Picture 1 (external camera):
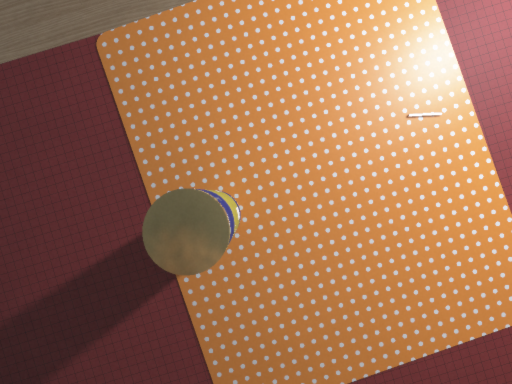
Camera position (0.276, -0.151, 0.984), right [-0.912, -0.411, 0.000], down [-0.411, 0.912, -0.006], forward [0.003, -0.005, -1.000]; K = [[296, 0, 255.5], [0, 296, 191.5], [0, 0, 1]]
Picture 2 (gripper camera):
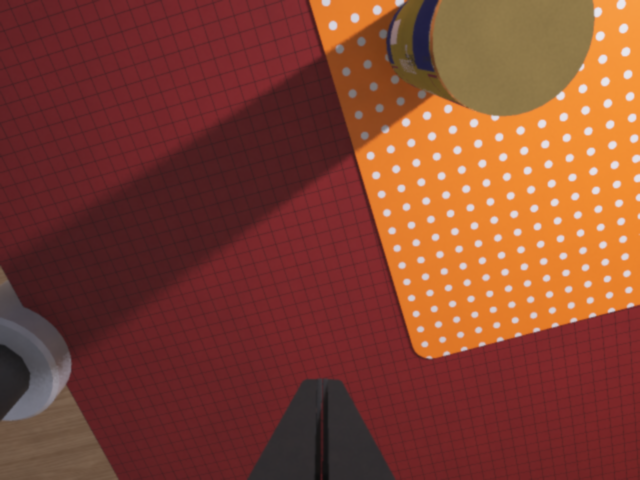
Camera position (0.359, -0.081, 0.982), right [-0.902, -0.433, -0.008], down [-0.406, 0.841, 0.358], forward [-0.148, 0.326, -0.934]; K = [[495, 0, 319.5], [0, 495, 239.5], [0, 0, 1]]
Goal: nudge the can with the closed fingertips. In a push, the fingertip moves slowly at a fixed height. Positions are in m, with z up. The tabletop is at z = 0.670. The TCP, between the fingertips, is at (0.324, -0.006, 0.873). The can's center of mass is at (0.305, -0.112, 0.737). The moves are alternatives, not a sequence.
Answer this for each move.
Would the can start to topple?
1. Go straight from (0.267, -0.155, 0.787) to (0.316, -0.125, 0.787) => Yes.
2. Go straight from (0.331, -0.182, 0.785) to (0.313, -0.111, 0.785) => Yes.
